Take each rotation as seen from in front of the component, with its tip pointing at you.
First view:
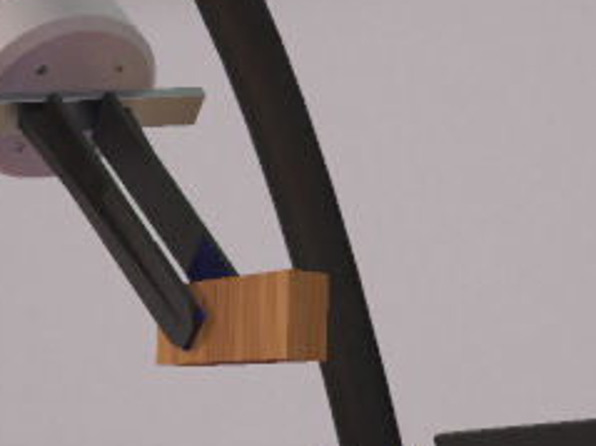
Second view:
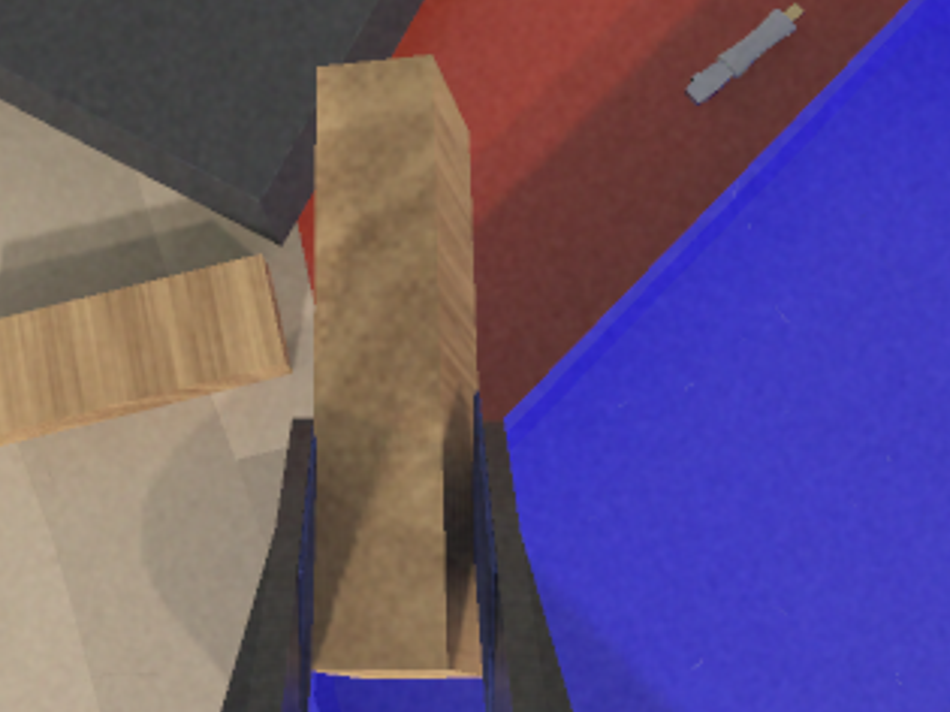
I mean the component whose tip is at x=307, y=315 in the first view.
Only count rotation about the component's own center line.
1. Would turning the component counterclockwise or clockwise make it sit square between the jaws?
Counterclockwise
